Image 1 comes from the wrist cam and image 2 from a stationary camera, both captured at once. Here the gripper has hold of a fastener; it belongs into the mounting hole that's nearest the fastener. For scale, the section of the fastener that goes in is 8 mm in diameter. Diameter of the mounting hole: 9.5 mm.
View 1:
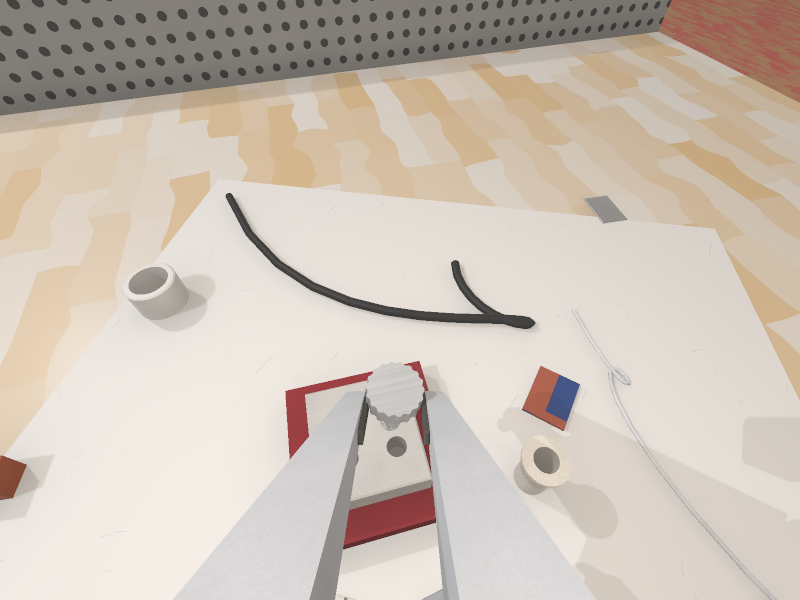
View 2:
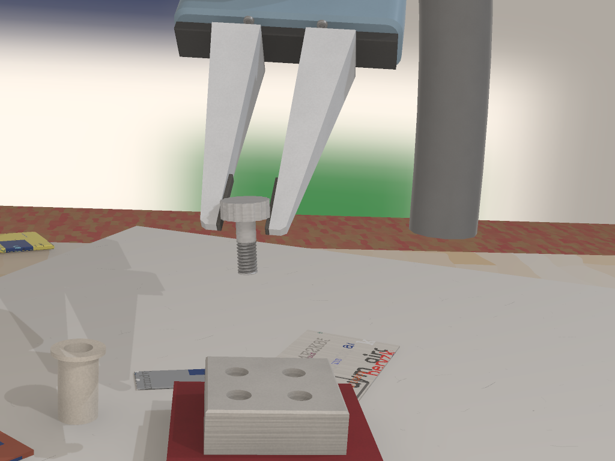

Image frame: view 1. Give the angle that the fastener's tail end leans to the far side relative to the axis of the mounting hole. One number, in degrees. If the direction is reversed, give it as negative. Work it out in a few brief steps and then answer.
If it were straight, the fastener would be seen about 21° from end-on
It's seen about 21° from end-on
Its tail end leans 21 - 21 = 0°
Final answer: 0
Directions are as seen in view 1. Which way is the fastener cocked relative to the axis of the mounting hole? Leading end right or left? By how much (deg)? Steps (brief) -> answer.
Leading end at [390, 421]
20 mm back along its center line: [393, 399]
If it were straight, that would be at [388, 399]
The difference has a component of 5.1 px right
At about 2.92 px/mm, that's 5.1 / 2.92 = 1.7 mm
Its tail end leans asin(1.7 / 20) = 5° that way, so its leading end points left
Final answer: Left, 5°
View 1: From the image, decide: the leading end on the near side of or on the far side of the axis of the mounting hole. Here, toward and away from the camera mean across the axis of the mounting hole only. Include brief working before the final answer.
View 1: leading end at [390, 421], mounting hole at [396, 446]
View 2: leading end at [247, 272], mounting hole at [236, 371]
Let g be the gap along the axis, d the offset away from view 1's camera, and s the offset to the right in view 1
s ≈ -2.1 mm
In view 1 it looks 9.2 mm out along the axis: 0.3 g + 0.95 d + 0.02 s = 9.2
In view 2 it looks 38.4 mm out along the axis: 0.93 g - 0.37 d + 0.04 s = 38.4
Solving: g = 40.2 mm, d = -3.0 mm
Final answer: Near side
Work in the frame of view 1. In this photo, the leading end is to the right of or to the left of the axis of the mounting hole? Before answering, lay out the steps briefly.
Leading end at [390, 421], mounting hole at [396, 446]
Gap along the axis ≈ 40.3 mm
Pushed straight in, it lands at [392, 453]
Its miss has a component of 4.5 px left
Scale that way ≈ 2.15 px/mm
Offset = 4.5 / 2.15 = 2.1 mm
Final answer: Left
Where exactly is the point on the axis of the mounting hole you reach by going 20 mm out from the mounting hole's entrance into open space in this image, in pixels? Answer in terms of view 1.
[395, 431]
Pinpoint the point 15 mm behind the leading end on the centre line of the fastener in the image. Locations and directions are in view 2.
[246, 235]
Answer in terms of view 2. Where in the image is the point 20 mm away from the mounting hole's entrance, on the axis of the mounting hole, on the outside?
[239, 324]
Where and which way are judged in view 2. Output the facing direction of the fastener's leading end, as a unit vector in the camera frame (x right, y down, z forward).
[0.03, 0.98, 0.20]
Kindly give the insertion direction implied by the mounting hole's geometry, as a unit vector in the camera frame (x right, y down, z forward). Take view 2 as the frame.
[-0.06, 0.98, 0.21]
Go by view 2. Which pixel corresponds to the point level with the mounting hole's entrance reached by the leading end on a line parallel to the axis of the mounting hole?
[242, 369]
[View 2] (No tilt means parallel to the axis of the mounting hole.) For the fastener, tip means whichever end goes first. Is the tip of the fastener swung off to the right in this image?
Yes.
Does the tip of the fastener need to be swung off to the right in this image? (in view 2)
No.
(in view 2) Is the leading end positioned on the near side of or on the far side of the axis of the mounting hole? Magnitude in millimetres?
Far side, 2.8 mm
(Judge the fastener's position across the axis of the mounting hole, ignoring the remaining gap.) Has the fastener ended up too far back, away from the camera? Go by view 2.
Yes
